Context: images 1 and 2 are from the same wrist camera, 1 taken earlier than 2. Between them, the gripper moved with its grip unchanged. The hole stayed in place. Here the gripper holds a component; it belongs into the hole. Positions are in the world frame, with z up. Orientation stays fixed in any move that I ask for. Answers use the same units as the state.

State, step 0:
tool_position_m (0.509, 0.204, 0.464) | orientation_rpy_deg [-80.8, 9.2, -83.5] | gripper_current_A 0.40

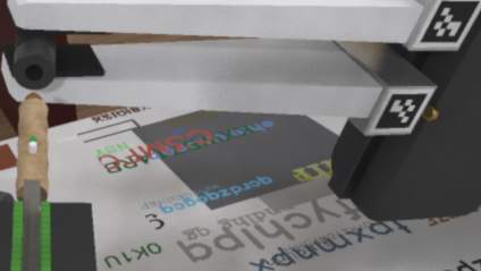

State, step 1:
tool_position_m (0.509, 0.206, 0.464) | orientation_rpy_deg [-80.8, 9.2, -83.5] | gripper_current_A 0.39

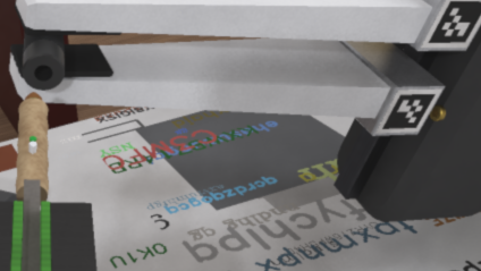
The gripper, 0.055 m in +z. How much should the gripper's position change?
(0.000, 0.000, 0.055)
